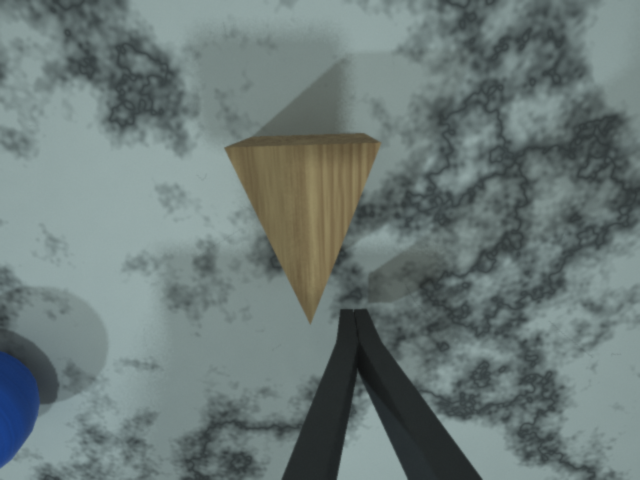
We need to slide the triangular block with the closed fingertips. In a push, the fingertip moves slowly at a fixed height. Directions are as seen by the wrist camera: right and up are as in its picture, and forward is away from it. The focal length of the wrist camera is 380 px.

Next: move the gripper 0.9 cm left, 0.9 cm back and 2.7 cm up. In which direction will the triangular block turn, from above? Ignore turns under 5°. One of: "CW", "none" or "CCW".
CW

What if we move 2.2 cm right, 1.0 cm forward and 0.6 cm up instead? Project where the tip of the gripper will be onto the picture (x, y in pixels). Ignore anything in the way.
(413, 300)
